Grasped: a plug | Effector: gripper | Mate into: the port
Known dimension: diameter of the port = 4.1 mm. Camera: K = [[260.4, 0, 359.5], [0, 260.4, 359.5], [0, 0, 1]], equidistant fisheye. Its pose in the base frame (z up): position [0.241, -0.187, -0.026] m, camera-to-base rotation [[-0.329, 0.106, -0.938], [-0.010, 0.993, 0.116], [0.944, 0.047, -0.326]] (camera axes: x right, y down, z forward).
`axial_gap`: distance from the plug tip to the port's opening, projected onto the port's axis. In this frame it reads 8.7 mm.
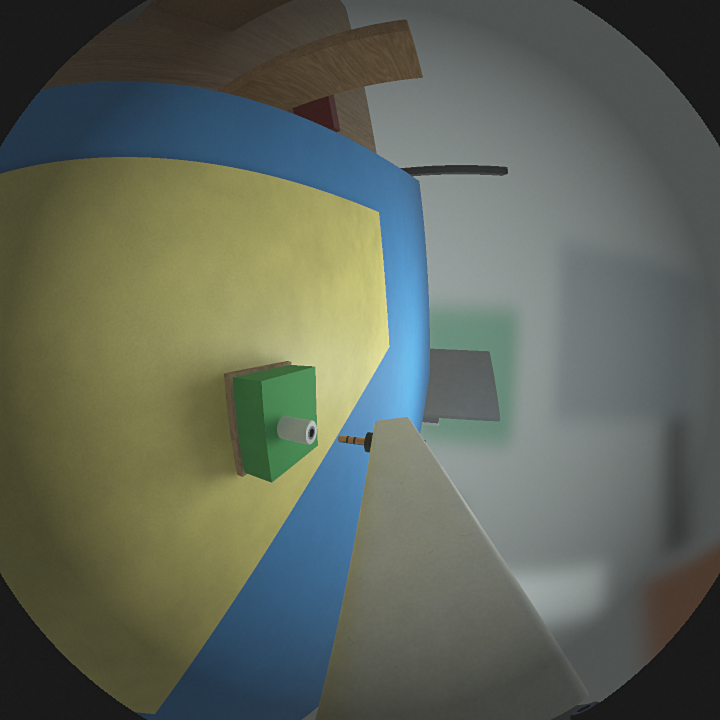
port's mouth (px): (311, 432)
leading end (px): (339, 438)
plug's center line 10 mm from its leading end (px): (359, 441)
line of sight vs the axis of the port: 62°
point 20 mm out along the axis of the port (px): (353, 440)
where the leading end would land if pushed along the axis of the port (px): (322, 435)
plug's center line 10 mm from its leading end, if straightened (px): (359, 441)

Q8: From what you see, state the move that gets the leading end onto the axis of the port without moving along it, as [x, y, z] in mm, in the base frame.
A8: [10.5, -5.5, 0.0]

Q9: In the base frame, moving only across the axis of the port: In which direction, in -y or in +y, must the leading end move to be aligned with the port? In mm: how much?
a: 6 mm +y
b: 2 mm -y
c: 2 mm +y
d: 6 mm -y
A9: d

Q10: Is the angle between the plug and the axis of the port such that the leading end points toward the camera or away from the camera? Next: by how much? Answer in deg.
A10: 2° away

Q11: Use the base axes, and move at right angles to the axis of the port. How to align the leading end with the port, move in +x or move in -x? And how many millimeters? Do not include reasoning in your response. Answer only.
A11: 11 mm +x

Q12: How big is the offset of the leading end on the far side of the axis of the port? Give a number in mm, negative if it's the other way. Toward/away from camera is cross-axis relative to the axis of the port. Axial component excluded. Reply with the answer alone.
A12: 12

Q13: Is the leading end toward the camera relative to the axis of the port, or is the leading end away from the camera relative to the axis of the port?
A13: away

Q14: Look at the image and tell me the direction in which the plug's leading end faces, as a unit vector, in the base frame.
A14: [-0.01, 0.04, -1.00]

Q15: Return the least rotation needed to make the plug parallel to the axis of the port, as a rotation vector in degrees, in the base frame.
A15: [-2, -1, 0]
